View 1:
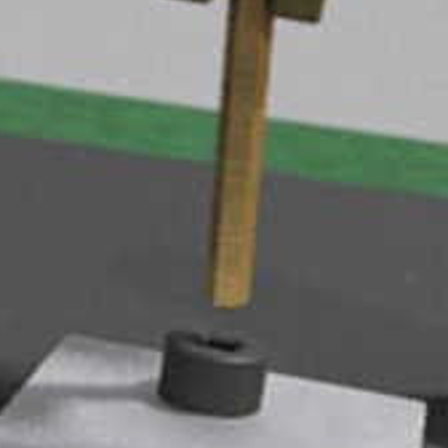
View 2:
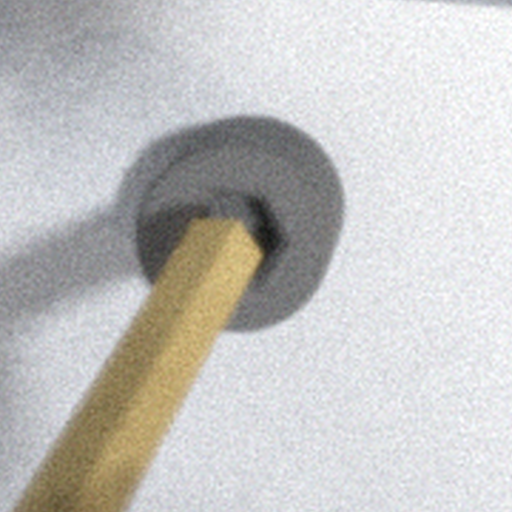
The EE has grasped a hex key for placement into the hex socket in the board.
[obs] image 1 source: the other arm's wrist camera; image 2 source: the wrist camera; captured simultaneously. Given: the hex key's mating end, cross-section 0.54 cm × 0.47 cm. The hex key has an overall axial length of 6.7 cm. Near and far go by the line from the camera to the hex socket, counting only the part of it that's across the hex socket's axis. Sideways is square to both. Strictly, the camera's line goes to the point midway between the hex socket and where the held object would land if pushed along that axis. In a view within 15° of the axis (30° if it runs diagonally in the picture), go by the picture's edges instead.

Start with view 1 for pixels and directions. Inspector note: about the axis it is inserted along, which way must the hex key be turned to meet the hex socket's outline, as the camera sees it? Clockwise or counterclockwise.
clockwise

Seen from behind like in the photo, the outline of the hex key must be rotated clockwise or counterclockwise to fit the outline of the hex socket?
clockwise

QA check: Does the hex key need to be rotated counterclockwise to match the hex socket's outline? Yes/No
No

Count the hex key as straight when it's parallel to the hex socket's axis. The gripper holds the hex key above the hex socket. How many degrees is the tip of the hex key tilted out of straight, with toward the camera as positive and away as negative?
-7°

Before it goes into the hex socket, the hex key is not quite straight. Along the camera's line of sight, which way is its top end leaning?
Toward the camera

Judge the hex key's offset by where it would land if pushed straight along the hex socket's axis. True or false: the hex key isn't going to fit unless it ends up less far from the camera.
True

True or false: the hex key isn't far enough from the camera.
False

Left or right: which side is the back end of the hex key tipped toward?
Left

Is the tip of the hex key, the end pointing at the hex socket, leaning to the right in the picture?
Yes

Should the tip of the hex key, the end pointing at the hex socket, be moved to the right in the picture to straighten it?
No
